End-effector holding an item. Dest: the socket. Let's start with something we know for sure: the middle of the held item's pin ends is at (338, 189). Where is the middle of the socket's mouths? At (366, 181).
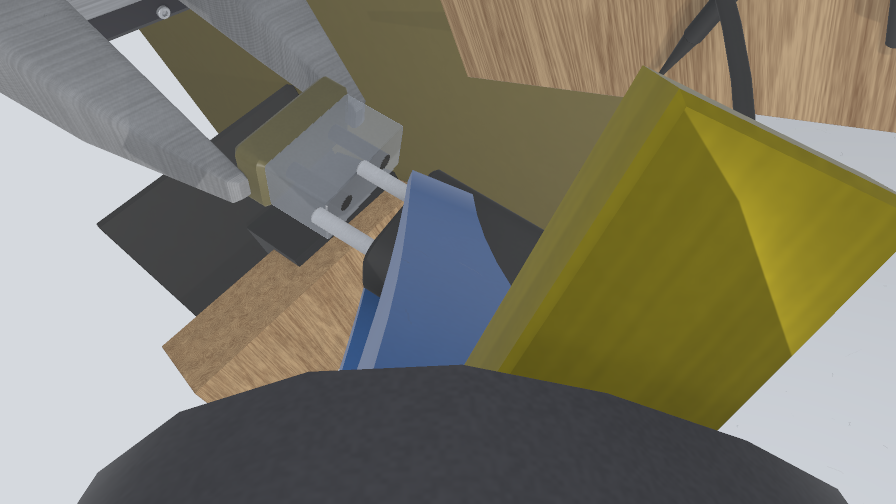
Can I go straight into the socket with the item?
Not yet. Turn the item 2.0° clockwise, as seen from its tail end. Move the item 0.6 cm up in the image and 1.6 cm away from the camera. Then guide it straight in.
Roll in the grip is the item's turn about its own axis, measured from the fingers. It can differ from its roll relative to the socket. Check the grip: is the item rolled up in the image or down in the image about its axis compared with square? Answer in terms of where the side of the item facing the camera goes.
Down
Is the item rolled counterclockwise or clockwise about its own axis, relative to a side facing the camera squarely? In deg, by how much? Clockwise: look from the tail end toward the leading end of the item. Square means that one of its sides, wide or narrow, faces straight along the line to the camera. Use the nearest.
Clockwise, 29.9°
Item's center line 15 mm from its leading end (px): (386, 218)
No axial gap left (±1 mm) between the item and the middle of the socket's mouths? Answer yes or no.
Yes
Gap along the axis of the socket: 0.0 cm
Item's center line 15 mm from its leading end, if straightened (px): (386, 218)
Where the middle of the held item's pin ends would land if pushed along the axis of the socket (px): (338, 188)
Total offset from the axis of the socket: 1.7 cm
